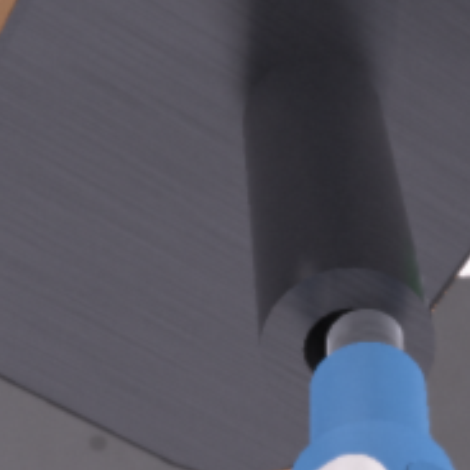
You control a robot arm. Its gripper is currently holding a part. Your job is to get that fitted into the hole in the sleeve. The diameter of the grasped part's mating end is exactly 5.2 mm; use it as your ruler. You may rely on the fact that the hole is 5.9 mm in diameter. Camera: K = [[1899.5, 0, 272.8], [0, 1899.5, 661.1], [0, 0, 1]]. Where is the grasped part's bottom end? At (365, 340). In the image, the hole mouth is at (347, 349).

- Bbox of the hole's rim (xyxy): [304, 309, 391, 387]
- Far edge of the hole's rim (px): (354, 386)
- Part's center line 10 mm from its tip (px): (369, 423)
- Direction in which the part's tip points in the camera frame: [0.01, -0.65, 0.76]
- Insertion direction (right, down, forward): [-0.04, -0.60, 0.80]
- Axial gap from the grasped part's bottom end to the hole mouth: 0 mm
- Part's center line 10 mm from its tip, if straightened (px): (377, 414)

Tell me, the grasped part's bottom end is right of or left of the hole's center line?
Right

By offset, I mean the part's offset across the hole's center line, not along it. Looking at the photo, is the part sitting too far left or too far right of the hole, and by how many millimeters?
Too far right, 1 mm

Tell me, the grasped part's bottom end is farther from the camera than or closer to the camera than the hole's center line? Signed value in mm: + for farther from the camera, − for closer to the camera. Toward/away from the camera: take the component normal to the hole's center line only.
-1

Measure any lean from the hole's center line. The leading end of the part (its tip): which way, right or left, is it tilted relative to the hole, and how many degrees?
Right, 4°

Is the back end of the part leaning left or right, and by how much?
Left, 4°

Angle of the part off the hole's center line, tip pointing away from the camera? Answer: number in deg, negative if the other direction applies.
-3

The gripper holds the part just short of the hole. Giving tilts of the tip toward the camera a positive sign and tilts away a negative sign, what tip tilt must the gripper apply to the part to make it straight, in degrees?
-3°
